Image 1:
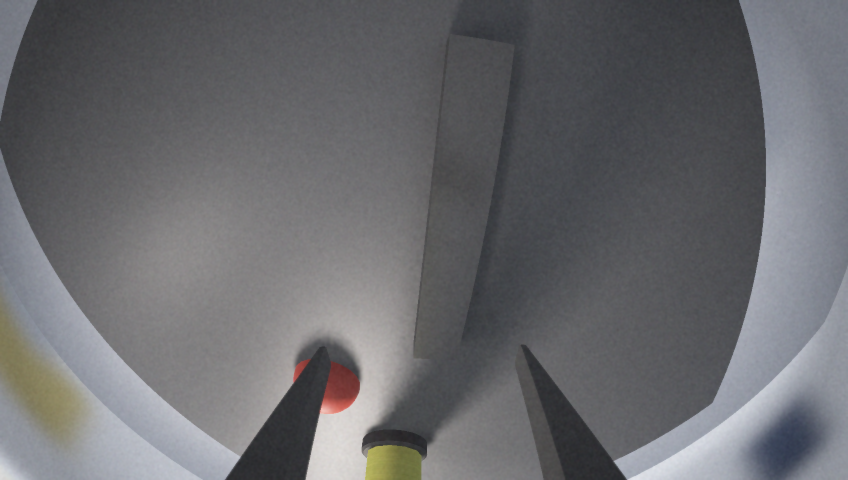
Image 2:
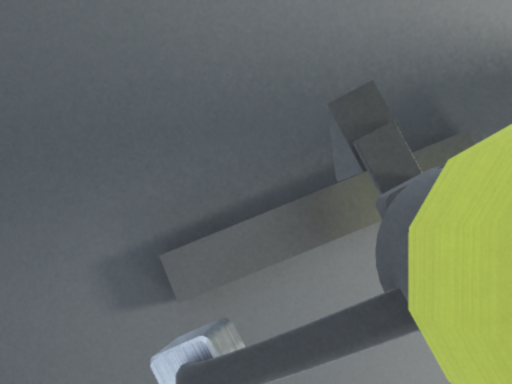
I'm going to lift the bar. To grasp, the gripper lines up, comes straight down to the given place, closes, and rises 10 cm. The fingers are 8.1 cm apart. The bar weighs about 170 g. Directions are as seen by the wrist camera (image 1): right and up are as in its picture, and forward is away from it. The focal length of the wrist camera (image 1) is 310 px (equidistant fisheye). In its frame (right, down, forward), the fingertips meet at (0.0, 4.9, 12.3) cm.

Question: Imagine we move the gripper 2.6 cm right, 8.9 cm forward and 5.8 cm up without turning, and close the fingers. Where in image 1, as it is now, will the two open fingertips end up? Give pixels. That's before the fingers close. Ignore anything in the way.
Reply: (401, 228) and (517, 227)

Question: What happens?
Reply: It's held firmly, and lifts cleanly.
